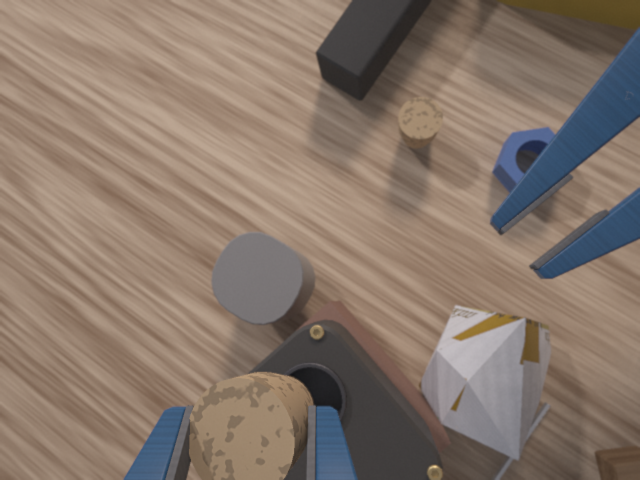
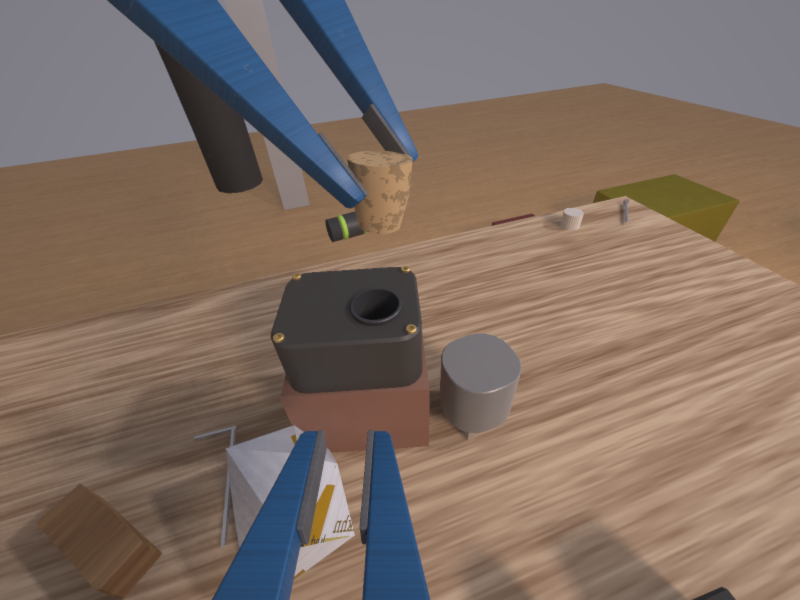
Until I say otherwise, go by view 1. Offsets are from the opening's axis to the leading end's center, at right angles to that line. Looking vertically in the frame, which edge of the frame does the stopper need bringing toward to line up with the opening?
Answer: The bottom edge
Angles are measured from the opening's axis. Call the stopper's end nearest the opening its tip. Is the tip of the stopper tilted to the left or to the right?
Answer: The tip is tilted to the right.
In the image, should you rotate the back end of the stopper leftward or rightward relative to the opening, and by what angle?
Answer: Rightward, 8°
